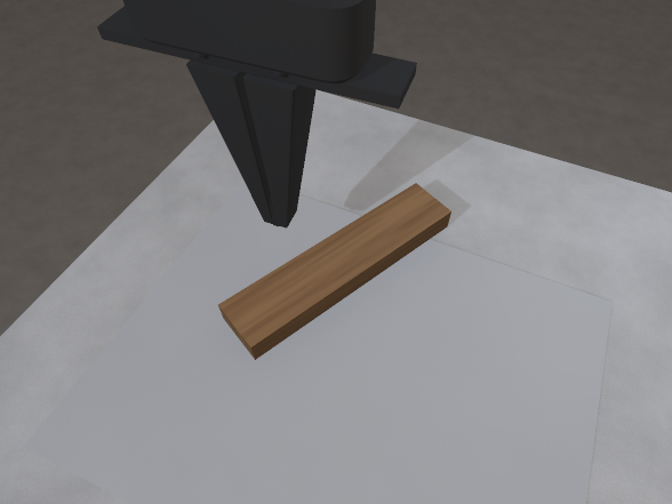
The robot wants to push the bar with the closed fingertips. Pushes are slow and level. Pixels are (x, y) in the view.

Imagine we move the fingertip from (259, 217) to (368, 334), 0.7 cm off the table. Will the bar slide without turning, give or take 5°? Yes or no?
No
